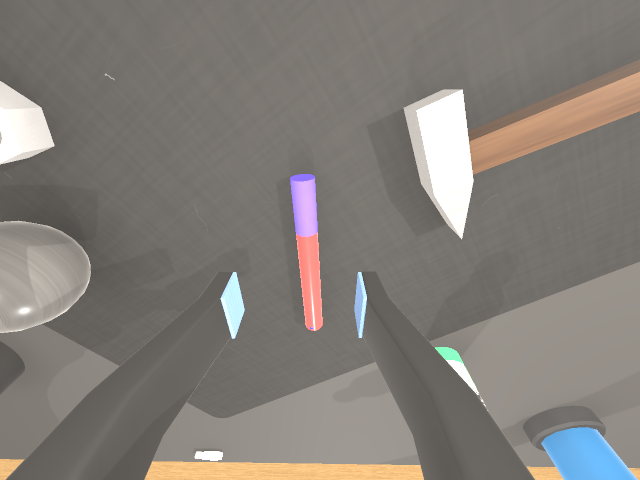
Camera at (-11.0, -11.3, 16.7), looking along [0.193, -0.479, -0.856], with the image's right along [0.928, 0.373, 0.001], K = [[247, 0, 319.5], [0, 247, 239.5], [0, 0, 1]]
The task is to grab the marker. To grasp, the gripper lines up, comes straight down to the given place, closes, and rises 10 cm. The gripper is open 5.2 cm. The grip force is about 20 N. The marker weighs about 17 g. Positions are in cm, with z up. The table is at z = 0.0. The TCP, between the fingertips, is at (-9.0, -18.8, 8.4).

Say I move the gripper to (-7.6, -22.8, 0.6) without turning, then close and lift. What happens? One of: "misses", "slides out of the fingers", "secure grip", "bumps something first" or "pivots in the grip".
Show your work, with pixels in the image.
Open fingertips: (272, 263) and (336, 263)
Their height above the table: 0.6 cm
Way in: clear.
The fingers overlap it by 1.0 cm from their tips.
Width at the pads: 1.5 cm
Once gripped, the pads press on it head-on.
Weight: about 17 g
Center of mass: (309, 263), 0.1 cm horizontally from the middle of where it's gripped
The pads can hold that.
Answer: secure grip
